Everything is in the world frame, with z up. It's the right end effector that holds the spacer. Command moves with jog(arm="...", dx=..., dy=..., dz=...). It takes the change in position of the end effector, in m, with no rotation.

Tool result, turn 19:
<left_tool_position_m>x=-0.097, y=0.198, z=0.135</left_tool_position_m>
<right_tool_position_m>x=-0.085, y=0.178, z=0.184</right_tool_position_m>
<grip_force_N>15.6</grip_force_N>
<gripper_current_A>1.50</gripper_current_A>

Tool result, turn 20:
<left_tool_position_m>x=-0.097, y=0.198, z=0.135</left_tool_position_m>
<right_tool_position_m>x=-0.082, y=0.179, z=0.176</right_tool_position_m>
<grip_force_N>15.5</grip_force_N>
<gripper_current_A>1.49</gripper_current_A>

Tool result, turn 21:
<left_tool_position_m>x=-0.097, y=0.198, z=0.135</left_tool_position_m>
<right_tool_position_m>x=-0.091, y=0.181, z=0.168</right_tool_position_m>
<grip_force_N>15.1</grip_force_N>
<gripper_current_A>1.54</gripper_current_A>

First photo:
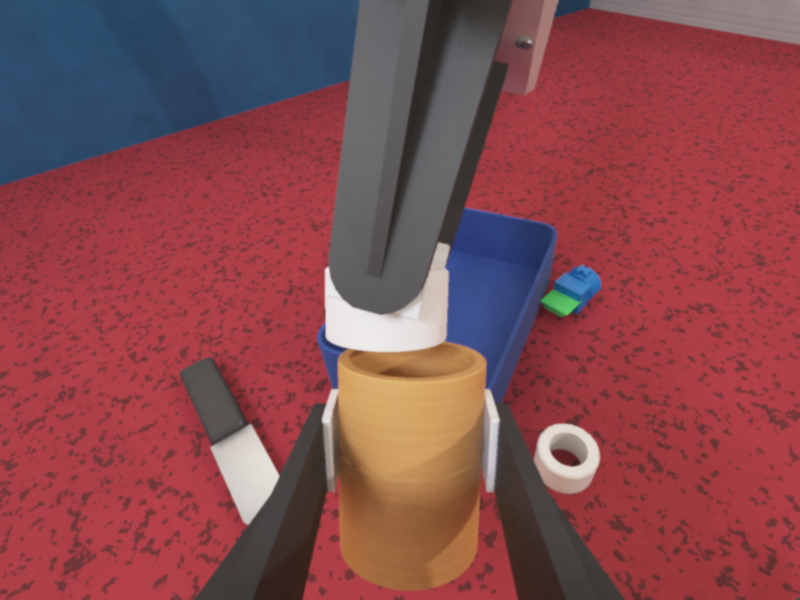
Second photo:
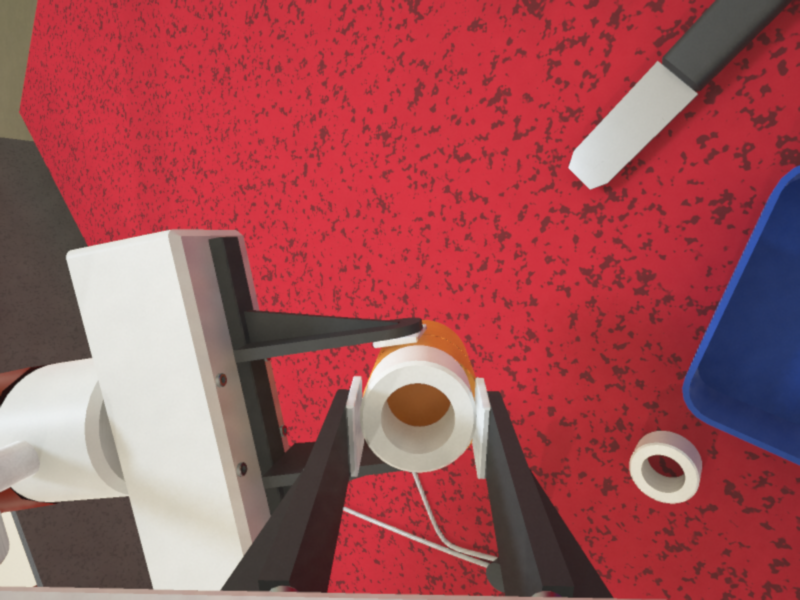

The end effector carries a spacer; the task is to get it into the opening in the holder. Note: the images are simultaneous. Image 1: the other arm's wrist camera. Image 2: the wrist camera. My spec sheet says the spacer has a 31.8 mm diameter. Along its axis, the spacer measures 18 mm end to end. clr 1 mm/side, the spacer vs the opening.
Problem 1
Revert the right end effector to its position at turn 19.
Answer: jog(arm="right", dx=0.006, dy=-0.003, dz=0.016)
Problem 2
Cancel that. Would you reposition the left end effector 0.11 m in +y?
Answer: jog(arm="left", dx=0.000, dy=0.110, dz=0.000)
